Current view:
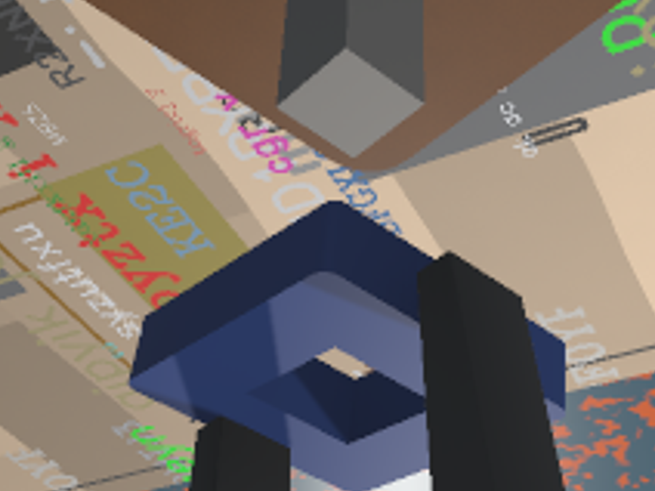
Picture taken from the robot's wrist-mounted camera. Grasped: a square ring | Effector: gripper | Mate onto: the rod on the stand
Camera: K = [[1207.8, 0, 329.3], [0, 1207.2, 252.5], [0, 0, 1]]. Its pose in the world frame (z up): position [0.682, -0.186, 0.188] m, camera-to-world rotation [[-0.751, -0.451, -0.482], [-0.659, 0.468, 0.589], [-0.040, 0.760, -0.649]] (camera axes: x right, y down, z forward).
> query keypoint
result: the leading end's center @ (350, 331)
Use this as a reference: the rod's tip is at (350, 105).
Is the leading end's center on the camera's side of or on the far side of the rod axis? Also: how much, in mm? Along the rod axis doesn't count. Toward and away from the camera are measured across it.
0.2 mm to the far side
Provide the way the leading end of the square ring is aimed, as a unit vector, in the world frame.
[0.00, -0.11, -0.99]
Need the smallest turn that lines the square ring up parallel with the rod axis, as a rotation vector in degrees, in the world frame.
[6, 0, 0]
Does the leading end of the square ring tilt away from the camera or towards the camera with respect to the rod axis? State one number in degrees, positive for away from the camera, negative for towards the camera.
-4.7
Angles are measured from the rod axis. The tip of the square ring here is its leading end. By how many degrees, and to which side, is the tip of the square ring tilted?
4.3° to the right
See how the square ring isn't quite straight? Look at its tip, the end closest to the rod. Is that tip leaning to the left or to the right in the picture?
Right
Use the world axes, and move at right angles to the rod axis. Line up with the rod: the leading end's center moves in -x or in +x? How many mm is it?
1.1 mm +x
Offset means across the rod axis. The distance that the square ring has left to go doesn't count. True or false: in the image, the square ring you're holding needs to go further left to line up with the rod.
True
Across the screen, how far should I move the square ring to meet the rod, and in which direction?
1.3 mm to the left
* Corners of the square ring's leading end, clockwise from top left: (138, 318), (335, 193), (572, 344), (361, 434)
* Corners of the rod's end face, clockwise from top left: (276, 107), (345, 47), (424, 104), (353, 158)
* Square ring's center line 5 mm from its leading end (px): (346, 365)
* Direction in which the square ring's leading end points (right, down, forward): [0.11, -0.81, 0.58]
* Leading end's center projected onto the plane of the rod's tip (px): (358, 107)
